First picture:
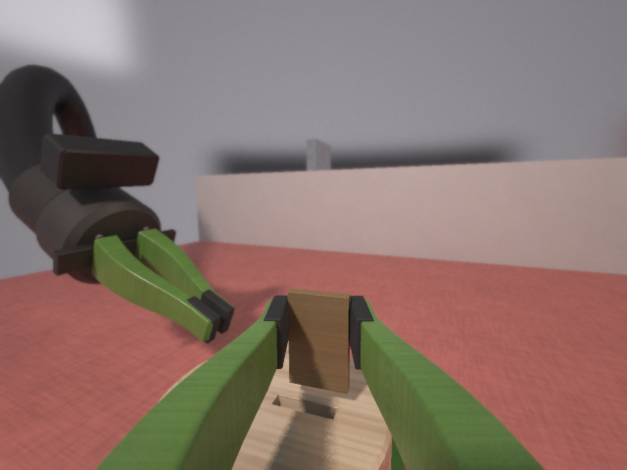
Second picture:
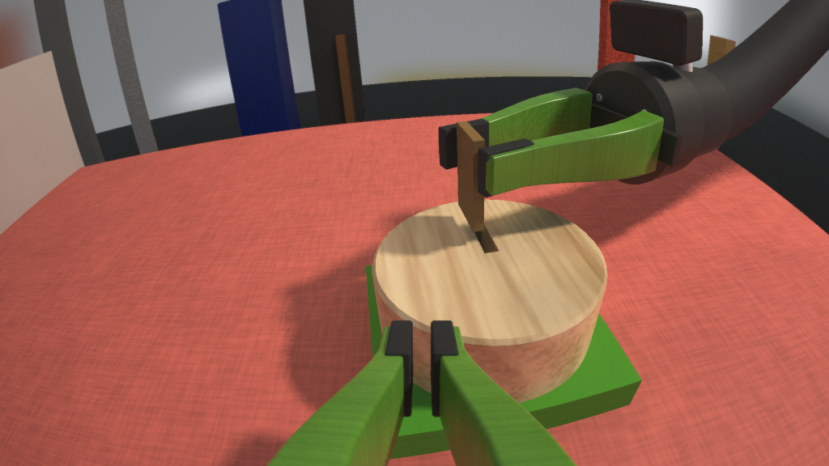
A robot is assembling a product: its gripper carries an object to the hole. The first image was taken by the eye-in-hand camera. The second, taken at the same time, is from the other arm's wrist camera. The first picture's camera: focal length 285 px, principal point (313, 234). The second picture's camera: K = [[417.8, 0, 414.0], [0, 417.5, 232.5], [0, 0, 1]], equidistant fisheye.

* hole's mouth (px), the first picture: (304, 405)
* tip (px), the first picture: (319, 384)
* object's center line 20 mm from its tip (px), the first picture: (318, 343)
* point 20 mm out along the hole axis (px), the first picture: (303, 364)
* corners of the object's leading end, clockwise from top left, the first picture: (293, 376), (349, 387), (347, 394), (289, 382)
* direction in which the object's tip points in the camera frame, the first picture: [0.01, 0.99, 0.14]
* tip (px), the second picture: (470, 216)
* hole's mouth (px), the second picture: (483, 235)
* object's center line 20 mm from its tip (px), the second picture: (470, 178)
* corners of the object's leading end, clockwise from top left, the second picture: (458, 204), (467, 203), (483, 230), (473, 232)
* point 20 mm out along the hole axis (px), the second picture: (484, 198)
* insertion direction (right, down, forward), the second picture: [0.07, 0.84, 0.54]
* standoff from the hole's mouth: 7.8 mm
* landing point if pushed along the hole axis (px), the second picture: (470, 230)
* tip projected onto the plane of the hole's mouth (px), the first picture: (319, 400)

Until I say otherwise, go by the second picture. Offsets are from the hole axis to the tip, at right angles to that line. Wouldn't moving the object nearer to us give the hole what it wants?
Yes

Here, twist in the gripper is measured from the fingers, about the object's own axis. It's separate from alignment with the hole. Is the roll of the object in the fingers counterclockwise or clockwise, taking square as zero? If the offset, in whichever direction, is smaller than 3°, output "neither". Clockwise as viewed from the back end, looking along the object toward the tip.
clockwise

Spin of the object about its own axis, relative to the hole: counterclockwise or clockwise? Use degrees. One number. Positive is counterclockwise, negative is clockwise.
1

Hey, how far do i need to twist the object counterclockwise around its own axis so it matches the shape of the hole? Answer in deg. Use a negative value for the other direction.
-1
